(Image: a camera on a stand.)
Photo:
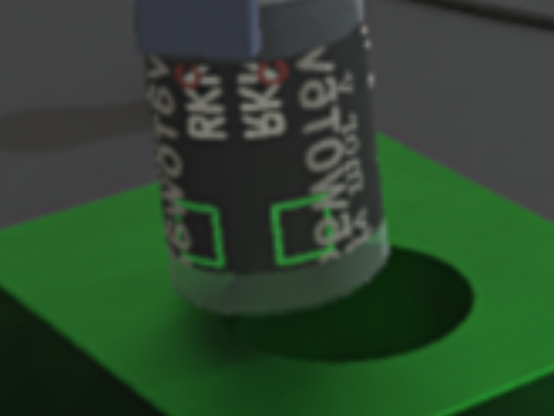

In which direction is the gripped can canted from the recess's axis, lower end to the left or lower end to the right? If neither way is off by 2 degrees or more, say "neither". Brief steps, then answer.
Lower end at (280, 270)
30 mm back along its center line: (266, 139)
If it were straight, that would be at (278, 139)
The difference has a component of 12.6 px to the left
At about 4.79 px/mm, that's 12.6 / 4.79 = 2.6 mm
Its upper end leans asin(2.6 / 30) = 5° that way, so its lower end points to the right
Answer: Right
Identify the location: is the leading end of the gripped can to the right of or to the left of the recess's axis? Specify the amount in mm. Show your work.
Lower end at (280, 270), recess at (347, 299)
Gap along the axis ≈ 5.6 mm
Pushed straight in, it lands at (281, 294)
Its miss has a component of 65.9 px to the left
Scale that way ≈ 4.71 px/mm
Offset = 65.9 / 4.71 = 14.0 mm
Answer: Left, 14.0 mm
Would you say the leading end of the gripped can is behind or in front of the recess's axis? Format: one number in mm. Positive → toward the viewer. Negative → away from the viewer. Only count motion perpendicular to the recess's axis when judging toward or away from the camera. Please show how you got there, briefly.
Lower end at (280, 270), recess at (347, 299)
Gap along the axis ≈ 5.6 mm
Pushed straight in, it lands at (281, 294)
Its miss has a component of 8.4 px away from the viewer
Scale that way ≈ 2.18 px/mm
Offset = 8.4 / 2.18 = 3.9 mm
Answer: -3.9
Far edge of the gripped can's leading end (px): (281, 229)
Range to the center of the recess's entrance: 47.9 cm
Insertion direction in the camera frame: [-0.02, 0.97, 0.24]
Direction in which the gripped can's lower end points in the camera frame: [0.07, 0.97, 0.22]
